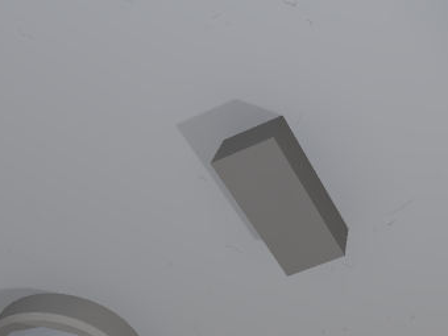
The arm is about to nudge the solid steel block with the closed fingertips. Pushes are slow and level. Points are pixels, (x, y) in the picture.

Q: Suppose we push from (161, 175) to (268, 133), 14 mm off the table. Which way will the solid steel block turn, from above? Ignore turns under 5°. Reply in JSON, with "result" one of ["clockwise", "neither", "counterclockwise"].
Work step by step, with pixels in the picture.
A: In the picture, it goes mostly right.
The center of mass is at (285, 198).
The push's line passes above the center of mass.
Pushing right, above the center of mass, turns it clockwise.
Answer: {"result": "clockwise"}
